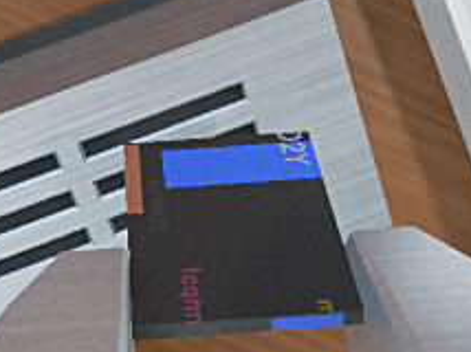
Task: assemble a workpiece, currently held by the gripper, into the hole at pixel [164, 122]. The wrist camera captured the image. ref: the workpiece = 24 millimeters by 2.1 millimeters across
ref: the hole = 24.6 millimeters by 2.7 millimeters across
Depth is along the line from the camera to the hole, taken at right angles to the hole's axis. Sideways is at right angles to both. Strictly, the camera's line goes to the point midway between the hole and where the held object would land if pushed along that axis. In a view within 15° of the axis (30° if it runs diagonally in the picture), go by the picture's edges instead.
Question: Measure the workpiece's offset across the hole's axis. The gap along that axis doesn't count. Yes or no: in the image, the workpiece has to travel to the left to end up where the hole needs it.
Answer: Yes
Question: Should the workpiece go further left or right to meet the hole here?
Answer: left
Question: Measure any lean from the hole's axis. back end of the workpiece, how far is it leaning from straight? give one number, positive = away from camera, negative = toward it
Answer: +6°
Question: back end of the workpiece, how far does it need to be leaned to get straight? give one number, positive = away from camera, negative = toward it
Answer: -6°
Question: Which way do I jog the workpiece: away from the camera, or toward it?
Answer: away
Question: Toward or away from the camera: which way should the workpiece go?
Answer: Away from the camera
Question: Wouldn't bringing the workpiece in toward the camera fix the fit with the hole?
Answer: No
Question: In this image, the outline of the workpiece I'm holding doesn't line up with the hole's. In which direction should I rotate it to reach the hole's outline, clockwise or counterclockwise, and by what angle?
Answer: Counterclockwise, 14°.
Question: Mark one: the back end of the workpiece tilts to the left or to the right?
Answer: left
